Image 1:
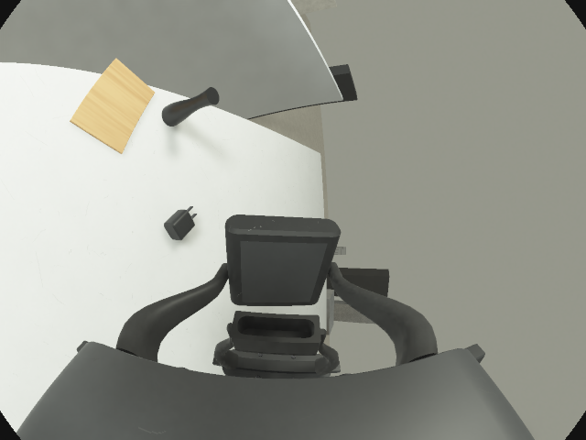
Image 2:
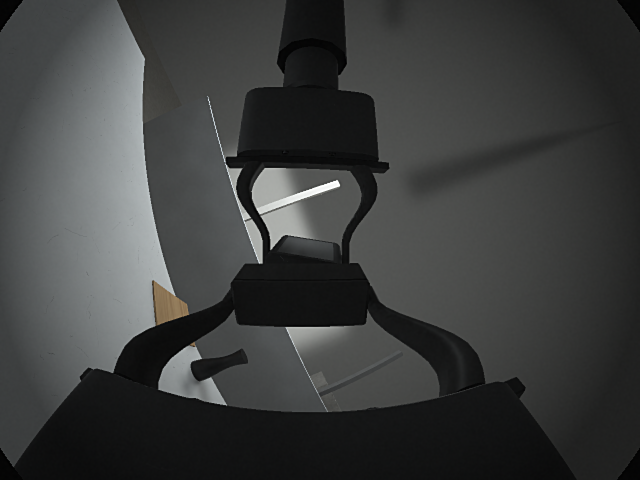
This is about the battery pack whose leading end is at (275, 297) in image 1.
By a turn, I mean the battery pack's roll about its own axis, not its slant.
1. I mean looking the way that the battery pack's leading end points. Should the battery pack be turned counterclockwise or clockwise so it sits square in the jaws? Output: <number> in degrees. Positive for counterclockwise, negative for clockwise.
-6

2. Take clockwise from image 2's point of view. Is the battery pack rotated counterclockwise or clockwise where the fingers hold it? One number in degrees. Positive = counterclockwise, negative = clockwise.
-6
